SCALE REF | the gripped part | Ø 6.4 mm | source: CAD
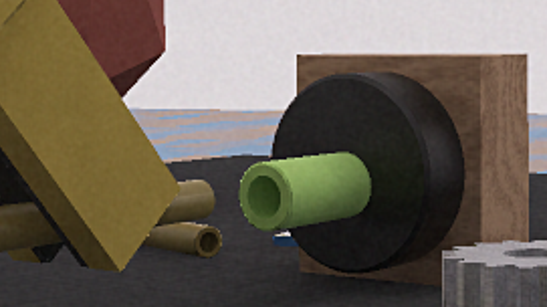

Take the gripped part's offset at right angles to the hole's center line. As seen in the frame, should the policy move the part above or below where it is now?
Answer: Below
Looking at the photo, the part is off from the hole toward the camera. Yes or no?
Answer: No
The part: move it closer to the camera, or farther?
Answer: Closer
